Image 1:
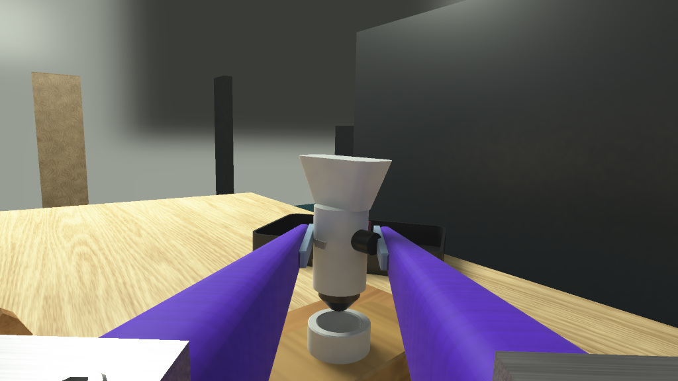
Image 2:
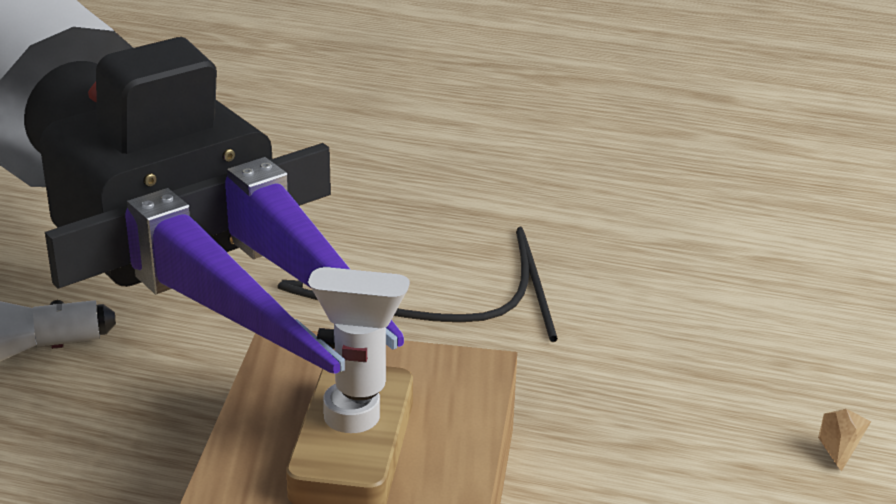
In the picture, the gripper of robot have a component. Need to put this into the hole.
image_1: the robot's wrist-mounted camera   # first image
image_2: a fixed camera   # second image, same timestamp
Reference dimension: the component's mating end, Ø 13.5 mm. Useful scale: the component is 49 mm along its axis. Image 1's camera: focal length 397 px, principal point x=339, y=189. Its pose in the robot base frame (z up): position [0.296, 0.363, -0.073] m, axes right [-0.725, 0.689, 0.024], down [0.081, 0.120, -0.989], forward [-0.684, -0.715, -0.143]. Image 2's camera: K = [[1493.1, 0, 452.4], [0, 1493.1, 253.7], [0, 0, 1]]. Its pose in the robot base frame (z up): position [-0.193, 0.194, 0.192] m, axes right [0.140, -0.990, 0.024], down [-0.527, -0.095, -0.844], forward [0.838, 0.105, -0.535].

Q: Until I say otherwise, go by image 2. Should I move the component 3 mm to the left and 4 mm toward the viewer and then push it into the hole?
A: No. That move goes the wrong way. Shift the component 3 mm to the left and 4 mm away from the viewer. Then guide it straight in.
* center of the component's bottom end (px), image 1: x=338, y=307
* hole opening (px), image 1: x=339, y=321
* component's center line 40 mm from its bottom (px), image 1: x=341, y=185
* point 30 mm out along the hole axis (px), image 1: x=341, y=227
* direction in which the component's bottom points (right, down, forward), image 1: [-0.02, 0.99, 0.14]
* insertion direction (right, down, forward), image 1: [-0.02, 0.99, 0.14]
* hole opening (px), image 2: x=351, y=396
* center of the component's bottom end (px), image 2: x=360, y=398
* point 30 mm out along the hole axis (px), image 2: x=350, y=326
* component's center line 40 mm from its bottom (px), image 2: x=359, y=303
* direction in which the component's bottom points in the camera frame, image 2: [-0.02, 0.84, 0.54]
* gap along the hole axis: 2 mm
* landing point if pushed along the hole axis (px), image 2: x=360, y=403
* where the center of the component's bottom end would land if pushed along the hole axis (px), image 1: x=338, y=313

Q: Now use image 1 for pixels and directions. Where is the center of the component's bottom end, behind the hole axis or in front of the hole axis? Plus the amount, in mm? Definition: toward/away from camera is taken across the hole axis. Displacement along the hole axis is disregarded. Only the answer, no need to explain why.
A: behind, 5 mm

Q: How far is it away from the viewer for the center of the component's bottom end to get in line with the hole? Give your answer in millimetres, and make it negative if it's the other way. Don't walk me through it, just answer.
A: -5
